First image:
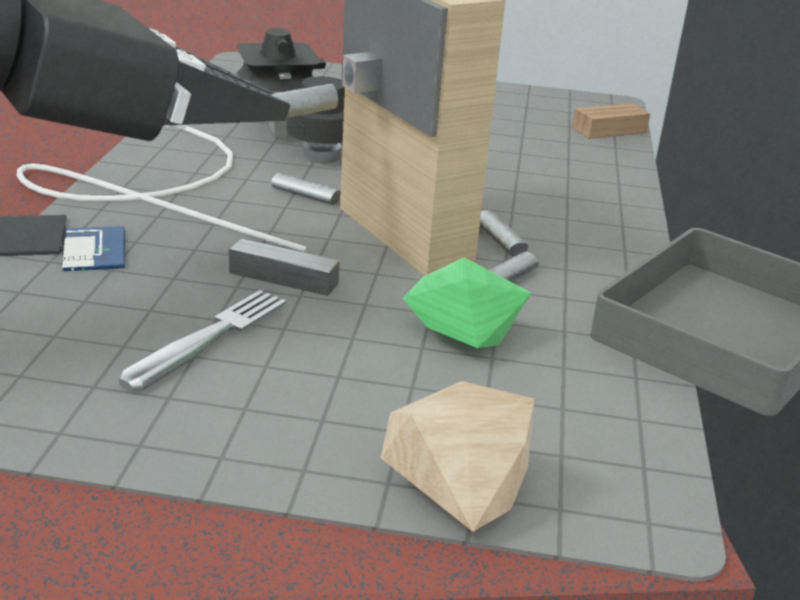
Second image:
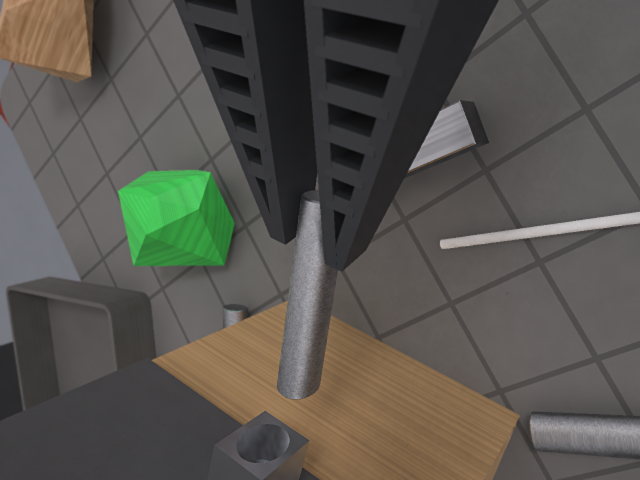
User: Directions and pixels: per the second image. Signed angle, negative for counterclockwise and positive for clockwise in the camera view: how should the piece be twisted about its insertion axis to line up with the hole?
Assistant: 13°

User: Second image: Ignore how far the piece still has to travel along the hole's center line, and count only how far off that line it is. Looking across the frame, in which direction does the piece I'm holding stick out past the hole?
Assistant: To the right.

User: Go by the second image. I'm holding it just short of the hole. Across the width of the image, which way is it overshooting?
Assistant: To the right.

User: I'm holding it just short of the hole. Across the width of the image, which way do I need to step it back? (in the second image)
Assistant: To the left.

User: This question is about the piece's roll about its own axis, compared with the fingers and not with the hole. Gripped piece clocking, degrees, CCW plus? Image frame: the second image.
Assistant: +13°

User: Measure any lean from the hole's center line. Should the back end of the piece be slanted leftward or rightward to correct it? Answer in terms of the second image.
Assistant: It should be slanted rightward.

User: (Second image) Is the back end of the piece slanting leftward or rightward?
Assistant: It slants leftward.

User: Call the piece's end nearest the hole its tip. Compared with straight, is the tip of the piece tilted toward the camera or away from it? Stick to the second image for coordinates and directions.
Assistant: The tip is tilted 3° toward the camera.

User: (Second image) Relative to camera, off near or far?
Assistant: Far
